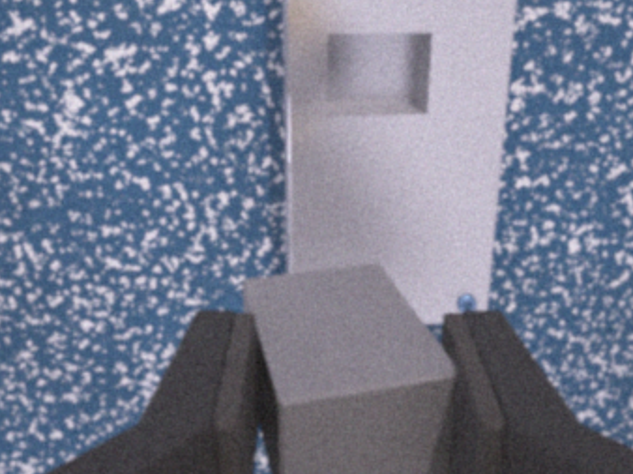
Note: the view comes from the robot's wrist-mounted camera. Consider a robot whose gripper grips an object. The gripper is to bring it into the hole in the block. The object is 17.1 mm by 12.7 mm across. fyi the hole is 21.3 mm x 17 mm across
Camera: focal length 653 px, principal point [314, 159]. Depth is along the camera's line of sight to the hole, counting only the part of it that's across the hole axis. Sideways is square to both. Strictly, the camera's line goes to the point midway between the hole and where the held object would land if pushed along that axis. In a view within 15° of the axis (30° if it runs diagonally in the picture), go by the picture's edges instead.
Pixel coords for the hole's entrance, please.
[379, 75]
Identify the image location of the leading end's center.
[311, 315]
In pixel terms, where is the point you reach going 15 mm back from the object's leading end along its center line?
[346, 391]
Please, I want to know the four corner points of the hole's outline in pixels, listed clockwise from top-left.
[327, 33], [432, 32], [427, 113], [327, 116]
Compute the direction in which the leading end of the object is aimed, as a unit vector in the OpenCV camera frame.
[-0.24, -0.30, 0.92]
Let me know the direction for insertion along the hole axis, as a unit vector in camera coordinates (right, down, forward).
[-0.11, -0.31, 0.94]
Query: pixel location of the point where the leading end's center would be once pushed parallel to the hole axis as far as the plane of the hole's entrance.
[282, 164]
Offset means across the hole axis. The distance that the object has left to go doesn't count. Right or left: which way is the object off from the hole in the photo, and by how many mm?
Left, 26.1 mm
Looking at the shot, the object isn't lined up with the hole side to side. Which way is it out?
Left
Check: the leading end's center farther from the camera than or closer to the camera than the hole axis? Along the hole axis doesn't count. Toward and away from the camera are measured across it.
Farther
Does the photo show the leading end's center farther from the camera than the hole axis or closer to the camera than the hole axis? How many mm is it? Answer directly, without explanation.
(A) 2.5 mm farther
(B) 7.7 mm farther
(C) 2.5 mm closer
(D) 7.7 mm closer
B
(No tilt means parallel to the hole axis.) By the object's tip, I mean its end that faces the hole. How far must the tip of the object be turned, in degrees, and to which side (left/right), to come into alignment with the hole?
7 degrees, right
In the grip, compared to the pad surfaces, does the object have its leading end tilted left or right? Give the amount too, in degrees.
14° left
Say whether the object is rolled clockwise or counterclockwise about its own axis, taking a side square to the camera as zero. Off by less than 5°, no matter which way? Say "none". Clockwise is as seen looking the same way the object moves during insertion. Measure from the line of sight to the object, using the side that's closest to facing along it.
Clockwise
